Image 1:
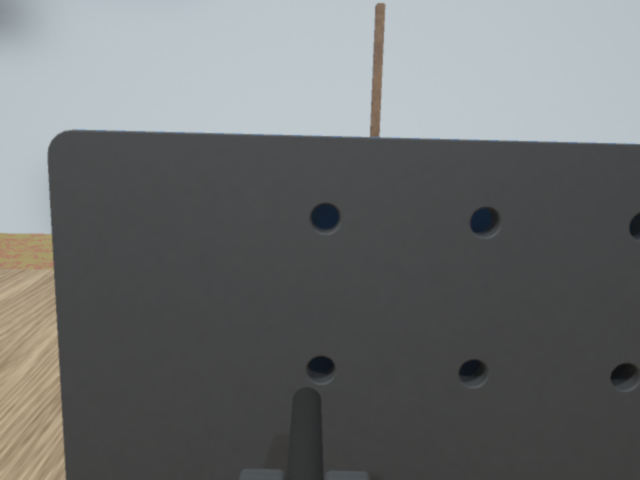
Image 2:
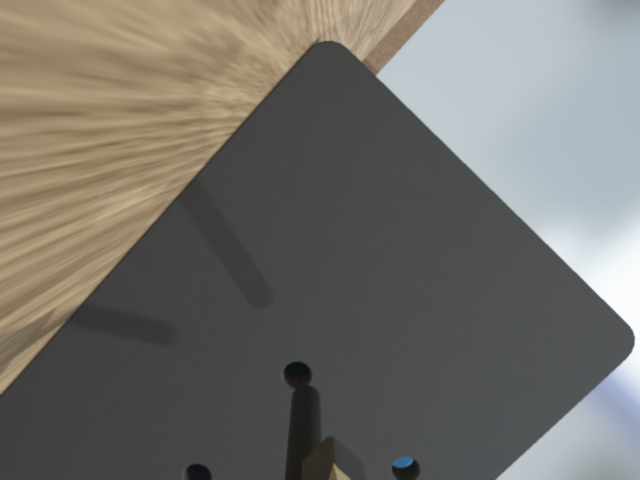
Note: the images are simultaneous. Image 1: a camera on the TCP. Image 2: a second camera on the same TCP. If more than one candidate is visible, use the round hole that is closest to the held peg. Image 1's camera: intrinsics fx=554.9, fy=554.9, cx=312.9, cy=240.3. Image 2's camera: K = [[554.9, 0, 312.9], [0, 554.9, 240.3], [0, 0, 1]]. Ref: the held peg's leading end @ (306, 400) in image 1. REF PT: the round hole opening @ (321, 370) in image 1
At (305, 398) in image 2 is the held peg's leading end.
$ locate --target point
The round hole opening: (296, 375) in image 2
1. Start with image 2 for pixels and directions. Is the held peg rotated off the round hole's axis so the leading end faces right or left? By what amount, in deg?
0°
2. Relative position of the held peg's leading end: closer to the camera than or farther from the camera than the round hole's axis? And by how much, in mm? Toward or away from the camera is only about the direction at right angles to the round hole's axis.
2.6 mm closer
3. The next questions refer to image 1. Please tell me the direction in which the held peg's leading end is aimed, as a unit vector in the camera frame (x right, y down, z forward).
[0.00, -0.17, 0.98]
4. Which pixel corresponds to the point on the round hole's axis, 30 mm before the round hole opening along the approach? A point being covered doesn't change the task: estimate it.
(323, 425)
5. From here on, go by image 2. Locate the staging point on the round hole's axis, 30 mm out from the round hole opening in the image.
(292, 431)
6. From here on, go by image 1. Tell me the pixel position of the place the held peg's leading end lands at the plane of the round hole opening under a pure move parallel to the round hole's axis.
(307, 368)
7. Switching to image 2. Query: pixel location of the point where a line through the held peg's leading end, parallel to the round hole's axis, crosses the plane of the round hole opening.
(306, 366)
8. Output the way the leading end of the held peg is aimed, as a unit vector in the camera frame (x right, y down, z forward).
[0.00, -0.17, 0.98]
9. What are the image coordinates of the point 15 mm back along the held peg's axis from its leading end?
(305, 430)
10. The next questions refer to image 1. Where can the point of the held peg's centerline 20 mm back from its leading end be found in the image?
(305, 445)
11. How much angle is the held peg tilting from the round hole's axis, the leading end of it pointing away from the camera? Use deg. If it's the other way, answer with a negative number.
0
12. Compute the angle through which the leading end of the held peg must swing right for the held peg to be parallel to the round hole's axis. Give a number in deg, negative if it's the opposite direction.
0
